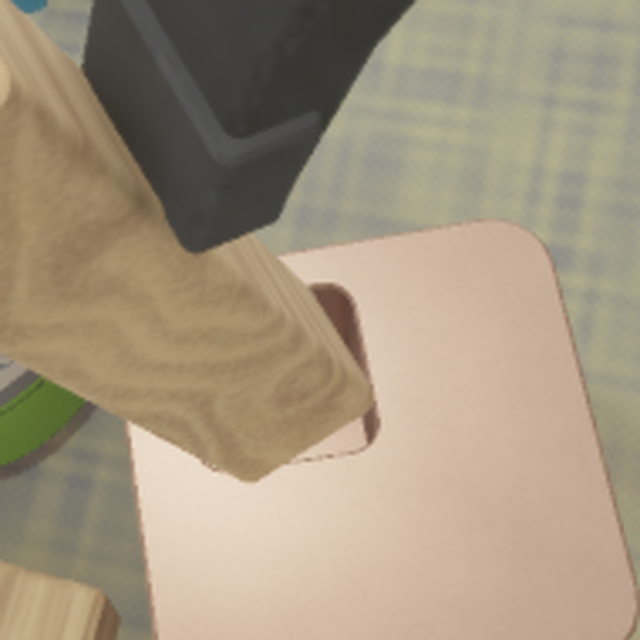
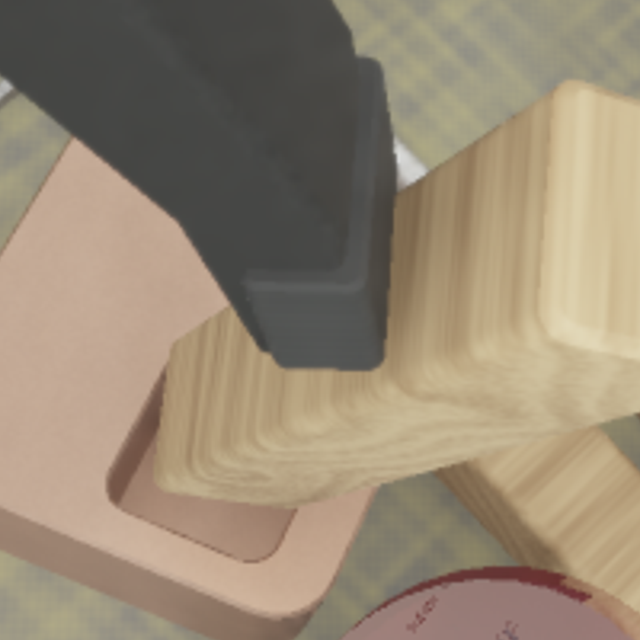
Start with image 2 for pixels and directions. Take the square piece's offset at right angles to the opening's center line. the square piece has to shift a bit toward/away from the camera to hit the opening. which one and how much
toward, 2.7 mm
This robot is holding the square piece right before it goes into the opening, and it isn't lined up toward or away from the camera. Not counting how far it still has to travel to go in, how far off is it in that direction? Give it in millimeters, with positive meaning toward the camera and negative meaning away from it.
-2.7 mm
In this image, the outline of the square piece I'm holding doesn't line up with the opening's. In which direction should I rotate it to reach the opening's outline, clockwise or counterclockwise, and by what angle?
Clockwise, 19.6°.
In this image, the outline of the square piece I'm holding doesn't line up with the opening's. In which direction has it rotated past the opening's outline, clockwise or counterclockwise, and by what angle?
Counterclockwise, 19.6°.
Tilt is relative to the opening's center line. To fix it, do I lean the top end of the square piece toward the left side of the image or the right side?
Left side
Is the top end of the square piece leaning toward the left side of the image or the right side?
Right side
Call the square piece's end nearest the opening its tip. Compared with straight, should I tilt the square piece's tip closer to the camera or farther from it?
Closer to the camera.
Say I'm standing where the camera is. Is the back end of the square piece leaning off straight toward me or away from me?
Toward
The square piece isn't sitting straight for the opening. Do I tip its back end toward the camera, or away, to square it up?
Away
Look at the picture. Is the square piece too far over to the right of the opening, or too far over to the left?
right
